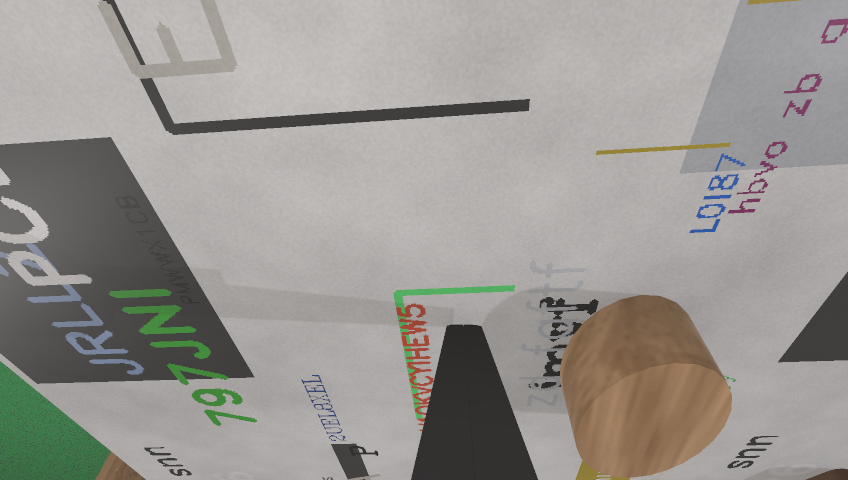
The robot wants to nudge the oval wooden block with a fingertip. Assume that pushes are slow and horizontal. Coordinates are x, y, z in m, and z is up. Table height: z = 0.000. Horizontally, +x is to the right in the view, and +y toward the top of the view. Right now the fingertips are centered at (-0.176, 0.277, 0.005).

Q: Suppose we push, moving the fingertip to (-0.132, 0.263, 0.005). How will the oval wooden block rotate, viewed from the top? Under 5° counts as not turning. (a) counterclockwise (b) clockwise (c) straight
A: b

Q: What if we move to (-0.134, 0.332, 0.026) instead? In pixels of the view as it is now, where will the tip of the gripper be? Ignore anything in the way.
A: (731, 237)

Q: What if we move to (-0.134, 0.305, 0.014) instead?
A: (651, 292)
